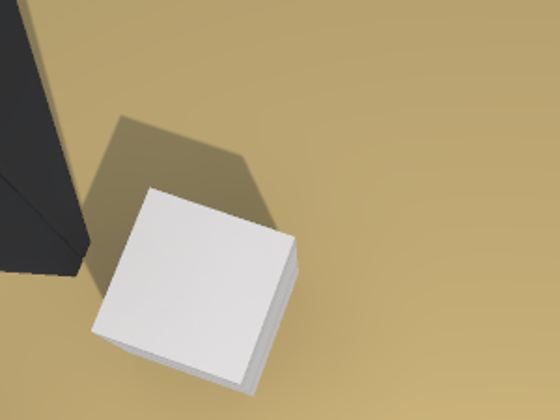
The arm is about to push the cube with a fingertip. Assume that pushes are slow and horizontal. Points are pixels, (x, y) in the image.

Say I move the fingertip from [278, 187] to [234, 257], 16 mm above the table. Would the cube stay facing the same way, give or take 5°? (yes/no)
yes

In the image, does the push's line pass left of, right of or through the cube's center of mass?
Through it

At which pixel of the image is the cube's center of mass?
[205, 299]

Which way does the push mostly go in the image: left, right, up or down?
down
